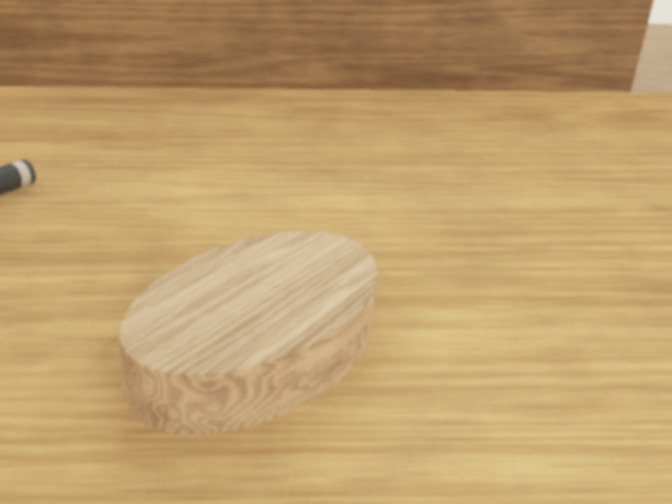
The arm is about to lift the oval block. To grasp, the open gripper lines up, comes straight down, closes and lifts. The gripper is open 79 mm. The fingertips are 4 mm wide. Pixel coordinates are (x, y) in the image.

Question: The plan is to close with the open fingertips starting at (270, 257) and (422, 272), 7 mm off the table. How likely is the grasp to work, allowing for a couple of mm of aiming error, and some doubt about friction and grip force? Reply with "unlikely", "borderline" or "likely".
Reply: unlikely
